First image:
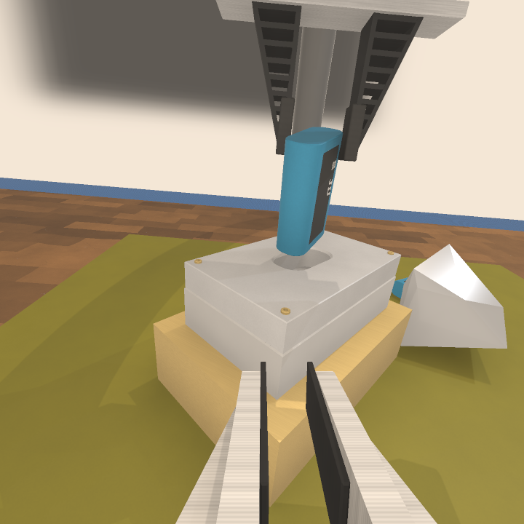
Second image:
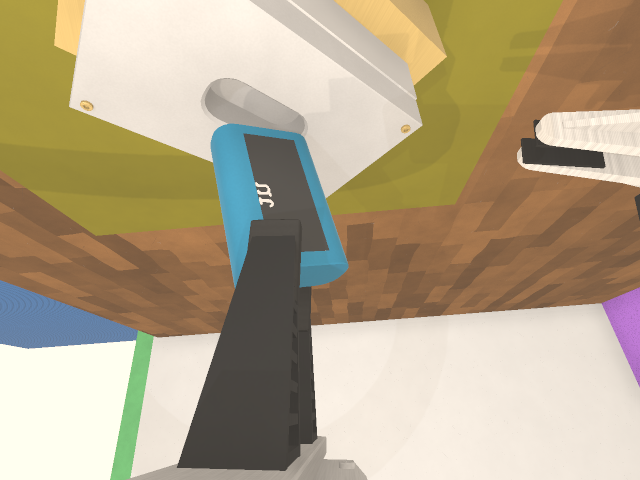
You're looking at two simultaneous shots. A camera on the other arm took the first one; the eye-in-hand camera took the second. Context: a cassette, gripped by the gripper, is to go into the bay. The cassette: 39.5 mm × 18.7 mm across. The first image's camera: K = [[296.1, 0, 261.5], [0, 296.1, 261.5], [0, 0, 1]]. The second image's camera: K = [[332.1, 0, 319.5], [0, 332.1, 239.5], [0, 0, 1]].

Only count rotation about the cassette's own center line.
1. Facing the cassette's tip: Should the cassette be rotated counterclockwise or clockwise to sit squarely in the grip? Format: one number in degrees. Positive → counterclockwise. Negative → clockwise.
-29

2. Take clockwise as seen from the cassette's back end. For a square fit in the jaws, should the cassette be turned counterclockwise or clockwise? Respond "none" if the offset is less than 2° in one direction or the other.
counterclockwise

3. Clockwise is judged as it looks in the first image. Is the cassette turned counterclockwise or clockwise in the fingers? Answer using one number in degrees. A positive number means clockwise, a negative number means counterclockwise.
+29

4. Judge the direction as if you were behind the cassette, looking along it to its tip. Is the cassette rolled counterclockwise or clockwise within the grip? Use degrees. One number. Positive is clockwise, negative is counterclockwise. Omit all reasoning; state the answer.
+29
